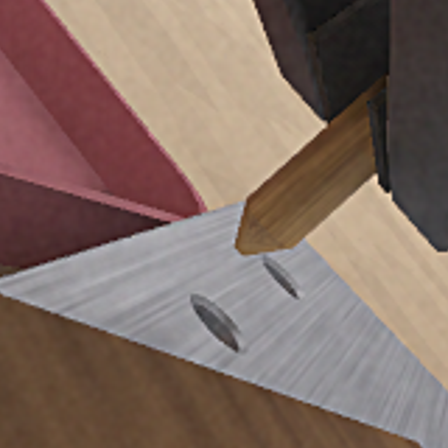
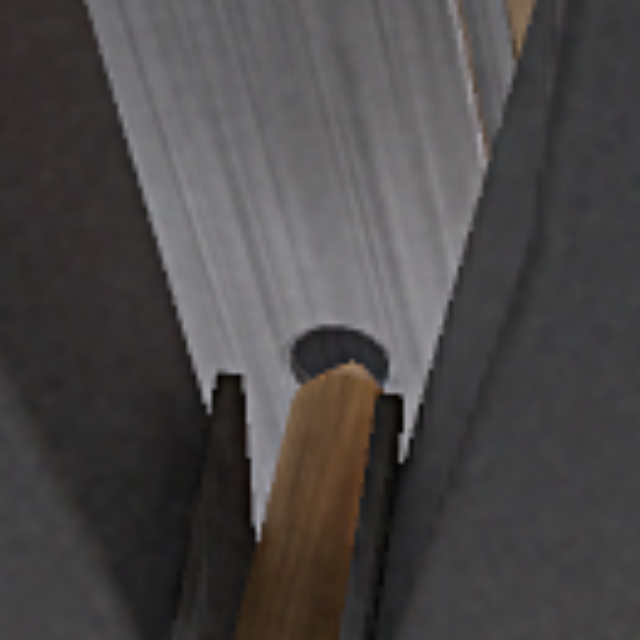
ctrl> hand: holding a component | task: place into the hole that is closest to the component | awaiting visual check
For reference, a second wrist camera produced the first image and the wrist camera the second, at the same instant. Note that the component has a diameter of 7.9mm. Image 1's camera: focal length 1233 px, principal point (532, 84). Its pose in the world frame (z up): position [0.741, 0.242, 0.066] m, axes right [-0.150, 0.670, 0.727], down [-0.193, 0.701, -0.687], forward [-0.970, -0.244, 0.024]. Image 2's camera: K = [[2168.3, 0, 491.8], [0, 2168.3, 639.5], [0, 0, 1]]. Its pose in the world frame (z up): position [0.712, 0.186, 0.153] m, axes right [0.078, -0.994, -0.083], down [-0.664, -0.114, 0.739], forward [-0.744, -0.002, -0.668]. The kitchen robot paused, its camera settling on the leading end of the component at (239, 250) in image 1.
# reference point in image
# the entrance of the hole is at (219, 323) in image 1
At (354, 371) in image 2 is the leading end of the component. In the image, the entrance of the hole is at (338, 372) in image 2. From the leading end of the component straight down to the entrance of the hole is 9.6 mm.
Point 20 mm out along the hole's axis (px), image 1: (340, 210)
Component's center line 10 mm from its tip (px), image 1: (304, 192)
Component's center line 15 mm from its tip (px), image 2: (322, 514)
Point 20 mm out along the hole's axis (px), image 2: (302, 549)
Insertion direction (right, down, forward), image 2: [0.08, -0.74, 0.67]
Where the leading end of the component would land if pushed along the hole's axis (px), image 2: (369, 289)
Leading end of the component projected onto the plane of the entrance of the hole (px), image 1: (177, 308)

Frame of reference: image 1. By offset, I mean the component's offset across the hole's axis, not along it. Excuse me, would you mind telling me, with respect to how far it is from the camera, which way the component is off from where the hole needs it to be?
Too near the camera

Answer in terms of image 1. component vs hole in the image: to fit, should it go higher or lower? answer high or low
low

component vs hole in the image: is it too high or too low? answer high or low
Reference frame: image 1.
high
